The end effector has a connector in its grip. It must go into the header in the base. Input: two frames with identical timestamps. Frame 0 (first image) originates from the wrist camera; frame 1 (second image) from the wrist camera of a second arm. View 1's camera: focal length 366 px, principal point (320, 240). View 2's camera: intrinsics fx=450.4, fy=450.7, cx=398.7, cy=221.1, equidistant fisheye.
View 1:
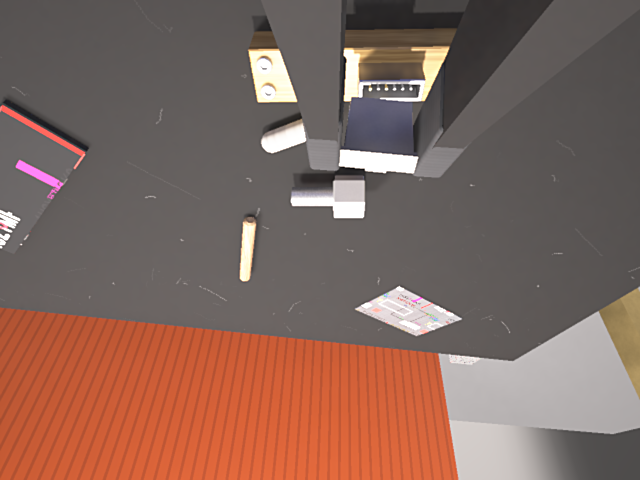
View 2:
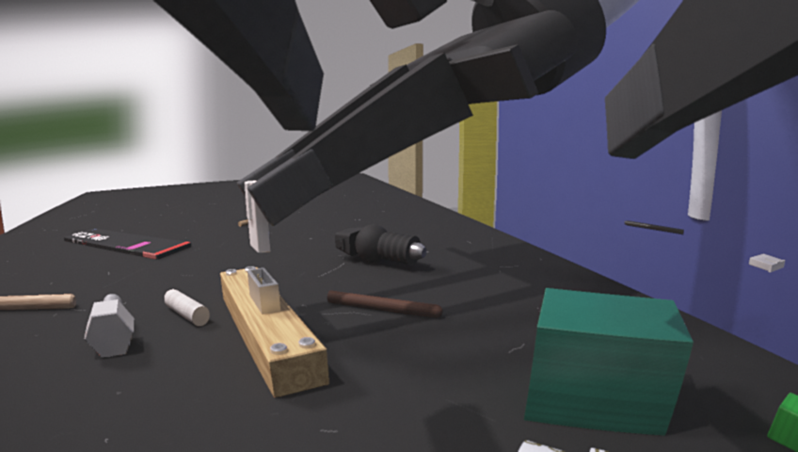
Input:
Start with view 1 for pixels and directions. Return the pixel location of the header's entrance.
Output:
(390, 91)

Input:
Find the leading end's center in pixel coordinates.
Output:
(380, 105)

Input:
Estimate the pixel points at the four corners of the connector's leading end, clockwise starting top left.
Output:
(351, 95), (412, 100), (409, 115), (349, 110)

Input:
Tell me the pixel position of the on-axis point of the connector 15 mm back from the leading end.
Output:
(379, 131)

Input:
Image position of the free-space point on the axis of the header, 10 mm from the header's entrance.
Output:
(393, 106)

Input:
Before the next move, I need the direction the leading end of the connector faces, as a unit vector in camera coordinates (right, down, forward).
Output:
[0.13, -0.78, 0.61]

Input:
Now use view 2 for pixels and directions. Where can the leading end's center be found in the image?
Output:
(260, 248)

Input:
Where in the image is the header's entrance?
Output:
(261, 276)

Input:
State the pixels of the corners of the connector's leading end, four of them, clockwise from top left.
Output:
(250, 245), (261, 244), (270, 251), (258, 253)

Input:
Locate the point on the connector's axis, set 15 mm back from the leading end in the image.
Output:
(257, 215)

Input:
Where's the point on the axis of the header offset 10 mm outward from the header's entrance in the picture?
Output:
(259, 254)

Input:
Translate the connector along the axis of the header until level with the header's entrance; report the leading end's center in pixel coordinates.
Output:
(262, 272)

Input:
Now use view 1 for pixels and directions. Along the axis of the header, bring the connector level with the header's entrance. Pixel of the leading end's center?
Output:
(378, 87)

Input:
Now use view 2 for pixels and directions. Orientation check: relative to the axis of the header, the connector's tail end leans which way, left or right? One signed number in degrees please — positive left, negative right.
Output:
+1

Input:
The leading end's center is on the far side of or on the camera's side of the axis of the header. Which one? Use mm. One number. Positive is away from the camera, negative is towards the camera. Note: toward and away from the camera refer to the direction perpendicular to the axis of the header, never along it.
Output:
+5

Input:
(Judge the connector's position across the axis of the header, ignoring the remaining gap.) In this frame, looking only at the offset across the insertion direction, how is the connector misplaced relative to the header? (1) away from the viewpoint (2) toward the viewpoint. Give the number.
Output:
1

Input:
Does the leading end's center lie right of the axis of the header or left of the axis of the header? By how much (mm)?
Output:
0 mm

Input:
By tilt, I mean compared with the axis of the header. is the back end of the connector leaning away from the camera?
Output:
yes

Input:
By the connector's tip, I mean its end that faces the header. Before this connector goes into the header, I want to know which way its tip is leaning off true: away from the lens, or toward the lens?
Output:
Toward the lens
